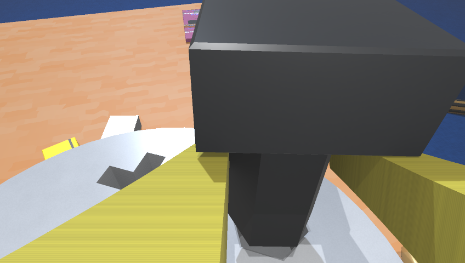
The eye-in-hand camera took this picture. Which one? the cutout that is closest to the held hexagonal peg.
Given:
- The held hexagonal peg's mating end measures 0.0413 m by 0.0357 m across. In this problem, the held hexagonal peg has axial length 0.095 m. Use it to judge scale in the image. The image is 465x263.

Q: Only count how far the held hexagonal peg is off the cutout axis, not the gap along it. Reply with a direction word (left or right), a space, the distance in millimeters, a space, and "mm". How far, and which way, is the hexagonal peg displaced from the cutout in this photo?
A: left 1 mm
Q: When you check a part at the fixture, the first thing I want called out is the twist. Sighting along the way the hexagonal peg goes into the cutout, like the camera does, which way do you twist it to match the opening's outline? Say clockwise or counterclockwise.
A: clockwise
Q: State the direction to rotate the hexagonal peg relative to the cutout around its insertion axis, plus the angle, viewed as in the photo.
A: clockwise, 17°
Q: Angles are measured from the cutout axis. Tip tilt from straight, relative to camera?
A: 6° toward the camera.
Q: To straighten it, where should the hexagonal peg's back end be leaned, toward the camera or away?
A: It should be leaned toward the camera.
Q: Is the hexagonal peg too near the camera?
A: Yes
